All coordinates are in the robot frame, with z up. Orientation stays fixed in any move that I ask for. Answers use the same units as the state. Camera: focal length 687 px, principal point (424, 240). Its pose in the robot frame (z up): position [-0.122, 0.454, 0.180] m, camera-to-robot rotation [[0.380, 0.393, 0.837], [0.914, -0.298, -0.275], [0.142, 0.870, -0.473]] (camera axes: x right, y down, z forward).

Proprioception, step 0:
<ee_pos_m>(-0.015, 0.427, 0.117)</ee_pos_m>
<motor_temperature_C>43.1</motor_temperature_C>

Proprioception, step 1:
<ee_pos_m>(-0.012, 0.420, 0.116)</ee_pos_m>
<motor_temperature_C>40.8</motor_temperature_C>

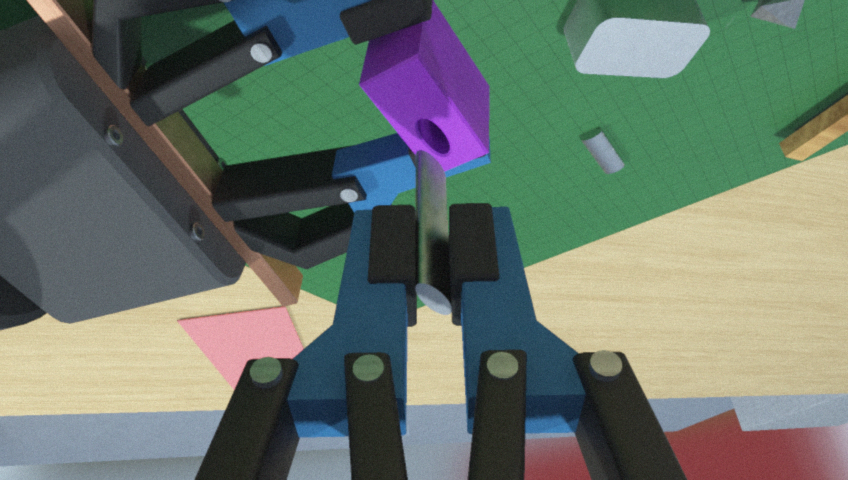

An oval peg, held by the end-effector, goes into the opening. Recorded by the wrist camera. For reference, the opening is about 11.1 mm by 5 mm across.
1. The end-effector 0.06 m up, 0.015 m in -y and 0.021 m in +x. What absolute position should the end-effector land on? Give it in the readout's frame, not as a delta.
(0.009, 0.405, 0.176)
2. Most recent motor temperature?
40.8 C
